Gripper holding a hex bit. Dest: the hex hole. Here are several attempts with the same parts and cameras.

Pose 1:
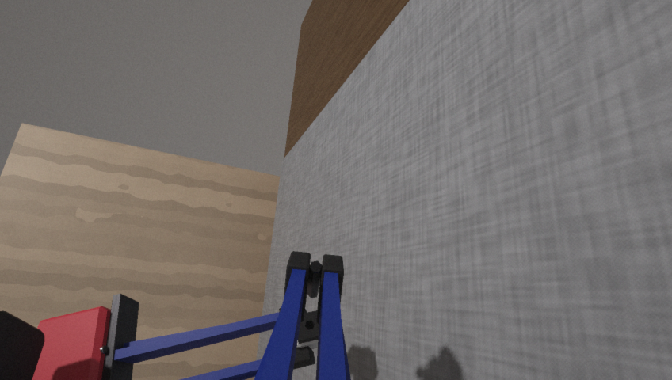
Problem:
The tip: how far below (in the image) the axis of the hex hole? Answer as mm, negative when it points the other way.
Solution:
0

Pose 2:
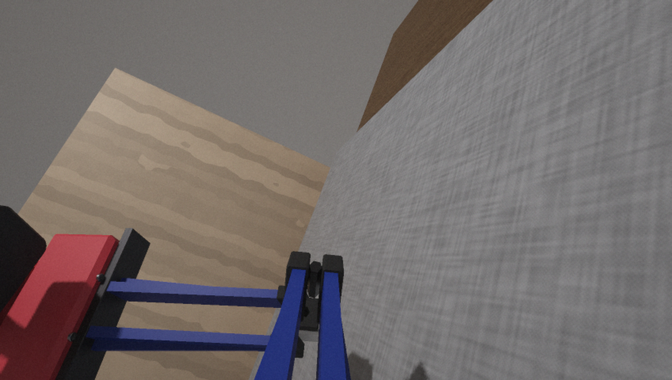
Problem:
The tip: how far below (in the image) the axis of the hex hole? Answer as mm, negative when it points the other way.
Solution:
-1

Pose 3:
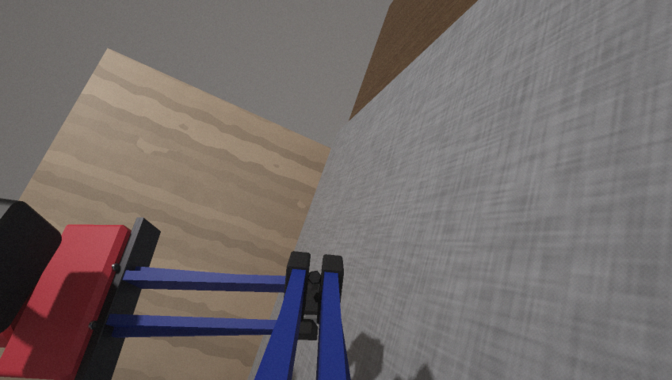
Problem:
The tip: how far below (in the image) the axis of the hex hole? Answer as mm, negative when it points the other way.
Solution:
+2

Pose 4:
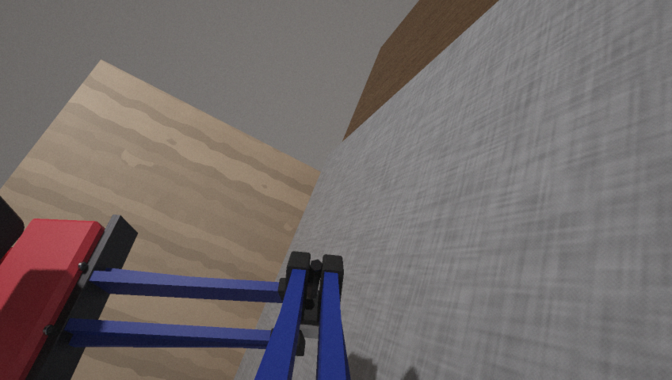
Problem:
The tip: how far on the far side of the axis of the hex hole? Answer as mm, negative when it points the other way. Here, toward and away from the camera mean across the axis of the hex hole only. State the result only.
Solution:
0

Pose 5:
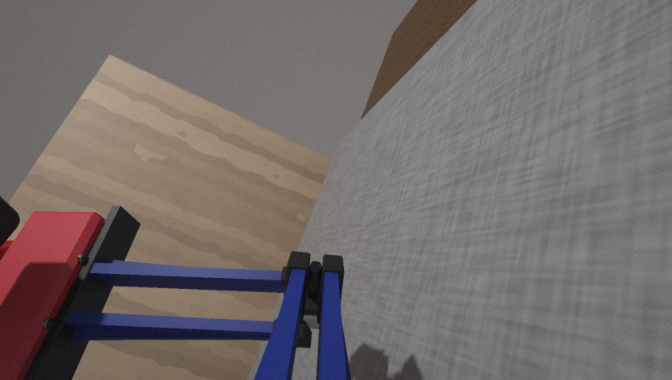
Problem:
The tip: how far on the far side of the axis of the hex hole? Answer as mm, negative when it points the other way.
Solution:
0

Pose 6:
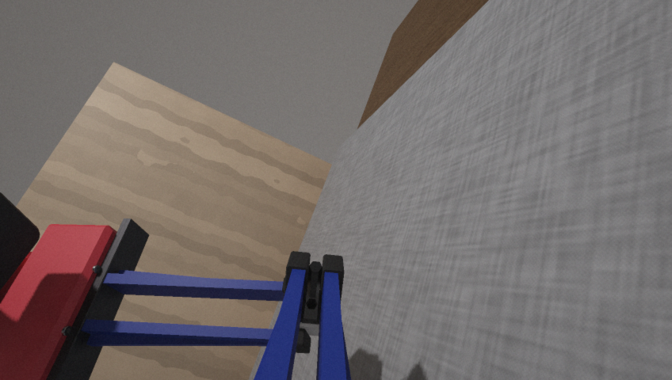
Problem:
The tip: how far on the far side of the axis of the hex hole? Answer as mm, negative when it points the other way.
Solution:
0

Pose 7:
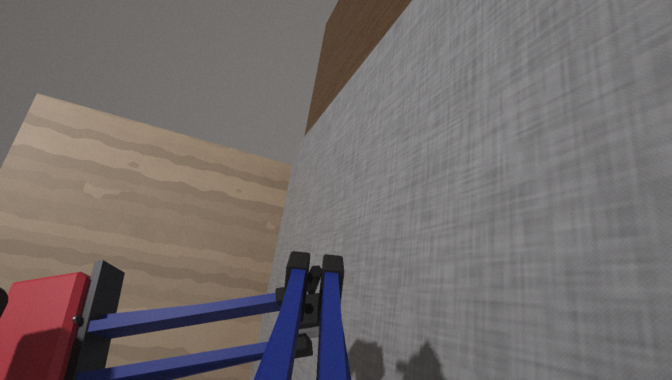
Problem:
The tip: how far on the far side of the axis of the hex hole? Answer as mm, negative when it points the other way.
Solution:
+2

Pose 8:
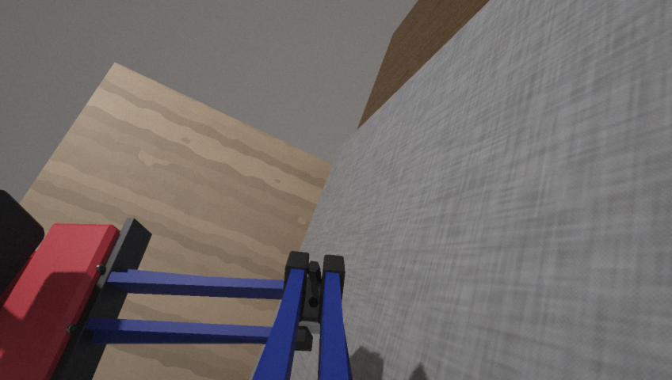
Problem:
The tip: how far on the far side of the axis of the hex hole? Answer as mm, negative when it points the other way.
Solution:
-1
